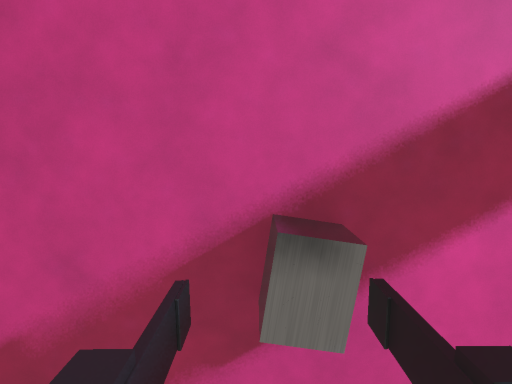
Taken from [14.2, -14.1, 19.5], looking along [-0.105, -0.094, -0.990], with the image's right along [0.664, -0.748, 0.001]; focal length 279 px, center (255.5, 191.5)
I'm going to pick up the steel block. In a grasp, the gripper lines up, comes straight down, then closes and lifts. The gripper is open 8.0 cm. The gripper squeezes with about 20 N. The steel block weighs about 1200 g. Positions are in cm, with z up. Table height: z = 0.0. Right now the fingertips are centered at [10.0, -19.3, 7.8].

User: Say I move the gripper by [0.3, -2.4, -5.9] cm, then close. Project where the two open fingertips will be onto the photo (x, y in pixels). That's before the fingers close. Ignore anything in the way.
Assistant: [241, 274] and [361, 273]

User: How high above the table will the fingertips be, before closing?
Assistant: 1.9 cm

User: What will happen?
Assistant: It's held firmly, and lifts cleanly.

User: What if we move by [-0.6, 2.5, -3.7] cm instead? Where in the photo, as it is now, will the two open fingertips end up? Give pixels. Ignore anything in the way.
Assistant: [165, 248] and [304, 247]

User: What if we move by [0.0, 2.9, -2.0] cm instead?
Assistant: [155, 245] and [311, 244]

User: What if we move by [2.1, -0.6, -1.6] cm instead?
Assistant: [233, 264] and [393, 262]

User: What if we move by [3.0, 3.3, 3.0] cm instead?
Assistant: [148, 224] and [398, 222]

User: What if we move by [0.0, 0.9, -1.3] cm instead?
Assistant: [182, 277] and [345, 275]

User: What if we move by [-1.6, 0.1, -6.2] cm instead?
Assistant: [196, 268] and [314, 267]

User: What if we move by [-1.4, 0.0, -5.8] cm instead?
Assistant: [196, 270] and [317, 269]

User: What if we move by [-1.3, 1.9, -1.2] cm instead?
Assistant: [150, 283] and [312, 282]
